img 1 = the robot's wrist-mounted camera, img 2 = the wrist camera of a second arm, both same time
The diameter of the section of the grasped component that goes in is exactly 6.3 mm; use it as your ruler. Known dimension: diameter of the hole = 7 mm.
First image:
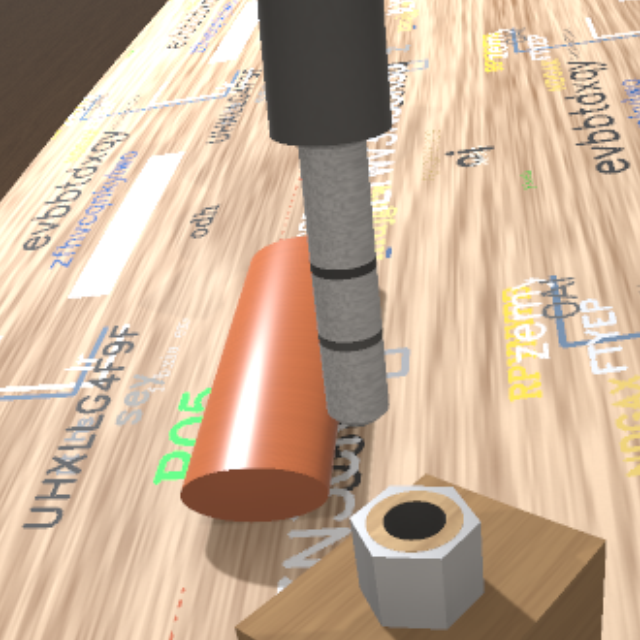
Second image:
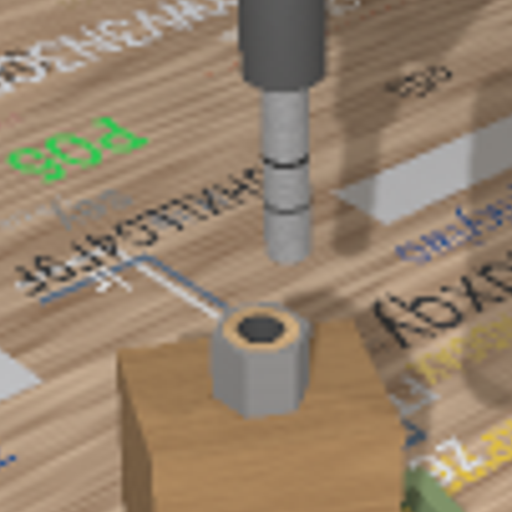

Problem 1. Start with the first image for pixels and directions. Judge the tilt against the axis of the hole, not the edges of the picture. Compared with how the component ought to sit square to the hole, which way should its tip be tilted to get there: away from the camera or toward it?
Away from the camera
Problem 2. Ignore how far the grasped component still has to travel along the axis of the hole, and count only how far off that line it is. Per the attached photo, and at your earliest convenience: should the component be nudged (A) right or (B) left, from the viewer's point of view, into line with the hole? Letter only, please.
A
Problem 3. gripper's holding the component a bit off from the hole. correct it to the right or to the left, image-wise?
to the right
